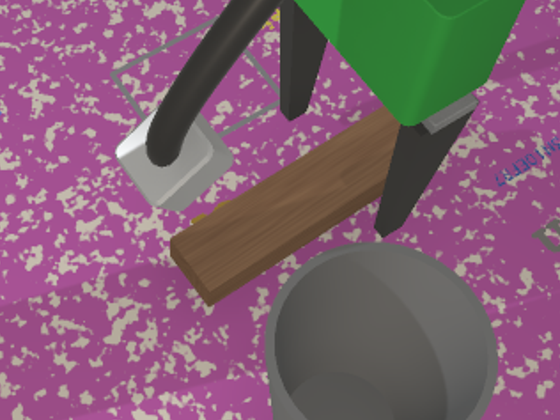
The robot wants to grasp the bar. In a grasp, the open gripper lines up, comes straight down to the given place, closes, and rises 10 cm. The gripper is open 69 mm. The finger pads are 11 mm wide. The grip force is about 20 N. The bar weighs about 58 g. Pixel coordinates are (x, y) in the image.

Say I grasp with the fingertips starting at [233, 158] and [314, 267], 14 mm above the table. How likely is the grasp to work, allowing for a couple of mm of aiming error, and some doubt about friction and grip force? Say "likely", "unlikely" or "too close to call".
likely
